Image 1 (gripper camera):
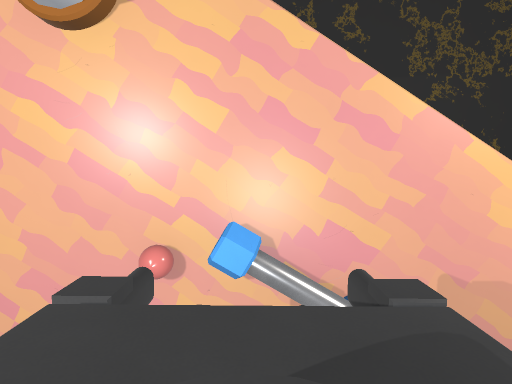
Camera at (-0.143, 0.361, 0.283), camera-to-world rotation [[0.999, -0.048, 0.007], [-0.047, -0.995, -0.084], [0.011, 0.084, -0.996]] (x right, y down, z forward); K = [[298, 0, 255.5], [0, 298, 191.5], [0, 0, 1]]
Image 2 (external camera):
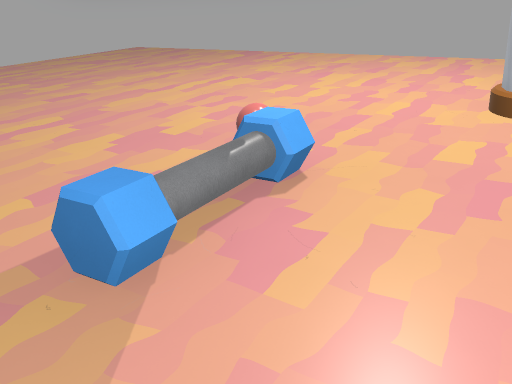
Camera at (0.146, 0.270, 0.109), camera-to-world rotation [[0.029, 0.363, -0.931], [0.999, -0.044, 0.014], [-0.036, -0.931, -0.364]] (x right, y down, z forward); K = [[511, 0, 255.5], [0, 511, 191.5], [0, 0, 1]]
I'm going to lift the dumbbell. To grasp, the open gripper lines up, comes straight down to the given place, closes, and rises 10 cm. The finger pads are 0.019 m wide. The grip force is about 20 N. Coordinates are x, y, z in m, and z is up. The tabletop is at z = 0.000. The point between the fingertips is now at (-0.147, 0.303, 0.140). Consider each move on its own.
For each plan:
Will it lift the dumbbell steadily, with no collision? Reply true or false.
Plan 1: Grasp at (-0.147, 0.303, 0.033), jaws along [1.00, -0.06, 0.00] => false
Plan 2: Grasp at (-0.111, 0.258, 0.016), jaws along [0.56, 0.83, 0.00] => true
